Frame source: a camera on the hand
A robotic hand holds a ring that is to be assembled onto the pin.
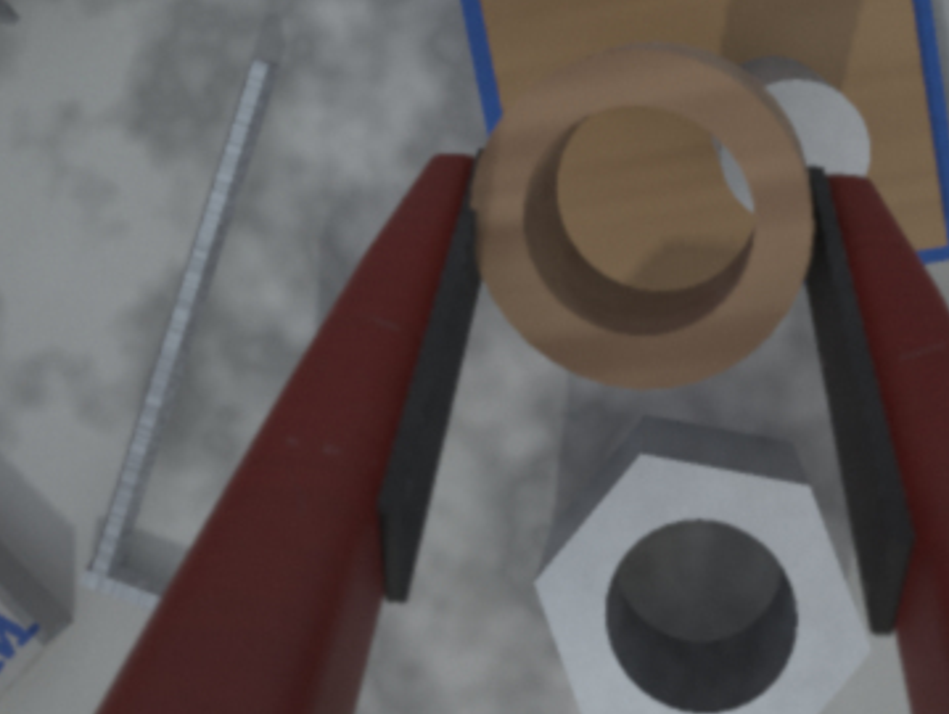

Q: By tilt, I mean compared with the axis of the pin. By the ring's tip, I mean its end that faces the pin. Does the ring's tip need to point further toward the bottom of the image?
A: No
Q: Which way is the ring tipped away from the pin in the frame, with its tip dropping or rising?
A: dropping
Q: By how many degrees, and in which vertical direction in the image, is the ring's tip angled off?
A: 3.1° down
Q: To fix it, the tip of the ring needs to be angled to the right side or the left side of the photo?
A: It needs to be angled to the left side.
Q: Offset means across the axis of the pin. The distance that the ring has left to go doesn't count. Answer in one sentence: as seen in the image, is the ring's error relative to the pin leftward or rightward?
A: Its error is leftward.
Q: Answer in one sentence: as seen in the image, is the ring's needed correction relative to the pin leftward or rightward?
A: Its needed correction is rightward.
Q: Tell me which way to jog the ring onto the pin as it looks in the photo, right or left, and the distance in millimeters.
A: Right, 14.1 millimeters
